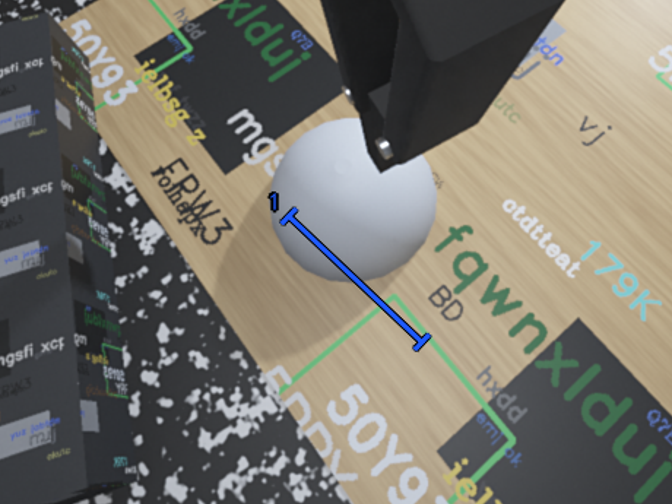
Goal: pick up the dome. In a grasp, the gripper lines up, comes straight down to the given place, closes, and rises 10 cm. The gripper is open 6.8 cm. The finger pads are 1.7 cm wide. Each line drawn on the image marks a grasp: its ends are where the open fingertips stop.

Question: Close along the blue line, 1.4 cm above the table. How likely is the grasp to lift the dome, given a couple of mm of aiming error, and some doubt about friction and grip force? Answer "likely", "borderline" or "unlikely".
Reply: unlikely
